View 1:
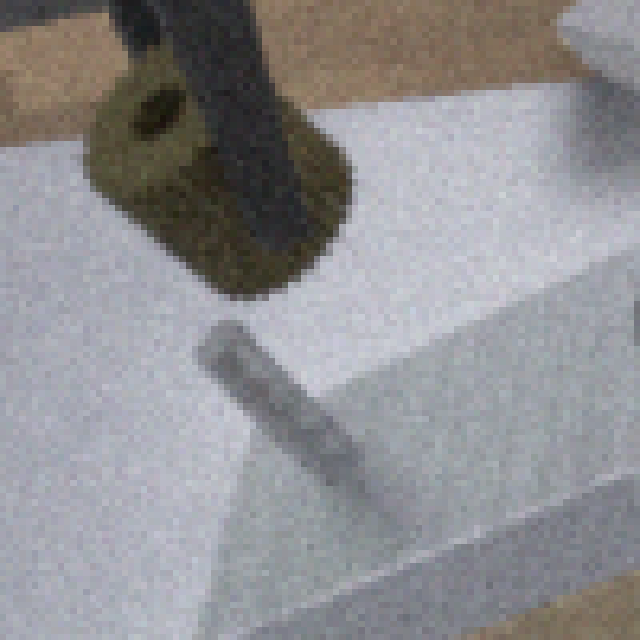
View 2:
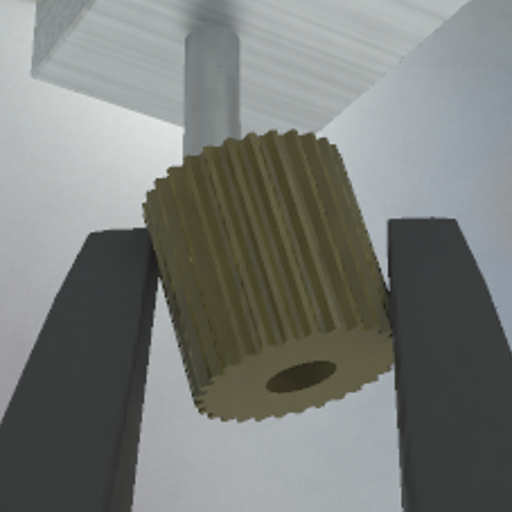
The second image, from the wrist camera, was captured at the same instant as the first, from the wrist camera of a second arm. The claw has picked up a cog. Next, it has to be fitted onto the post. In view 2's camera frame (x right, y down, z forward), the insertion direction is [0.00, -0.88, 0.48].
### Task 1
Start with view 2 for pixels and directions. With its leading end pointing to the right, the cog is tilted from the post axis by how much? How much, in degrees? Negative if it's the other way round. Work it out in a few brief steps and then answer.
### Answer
Leading end at [242, 187]
20 mm back along its center line: [294, 355]
If it were straight, that would be at [243, 357]
The difference has a component of 51.2 px to the right
At about 9.98 px/mm, that's 51.2 / 9.98 = 5.1 mm
Its back end leans asin(5.1 / 20) = 15° that way, so its leading end points to the left
So: -15

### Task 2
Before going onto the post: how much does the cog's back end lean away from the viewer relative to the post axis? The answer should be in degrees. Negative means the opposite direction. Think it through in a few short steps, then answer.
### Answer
If it were straight, the cog would be seen about 58° from end-on
It's seen about 62° from end-on
Its back end leans 62 - 58 = 4° away from the viewer, so its leading end points toward the viewer
So: +4

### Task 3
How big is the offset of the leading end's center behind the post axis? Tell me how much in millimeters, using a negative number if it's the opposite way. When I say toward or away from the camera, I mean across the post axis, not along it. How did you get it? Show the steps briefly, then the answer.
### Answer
View 2: leading end at [242, 187], post at [211, 201]
View 1: leading end at [278, 221], post at [216, 340]
Let g be the gap along the axis, d the offset away from view 2's camera, and s the offset to the right in view 2
s ≈ 3.4 mm
In view 2 it looks -1.5 mm out along the axis: 0.85 g + 0.52 d - 0.01 s = -1.5
In view 1 it looks 14.8 mm across the axis (right is positive): -0.99 d - 0.12 s = 14.8
Solving: g = 7.7 mm, d = -15.4 mm
So: -15.4
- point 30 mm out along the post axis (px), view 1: [46, 169]
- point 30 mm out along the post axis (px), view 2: [210, 438]
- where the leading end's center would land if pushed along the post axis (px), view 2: [241, 128]
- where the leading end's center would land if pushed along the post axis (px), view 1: [319, 264]
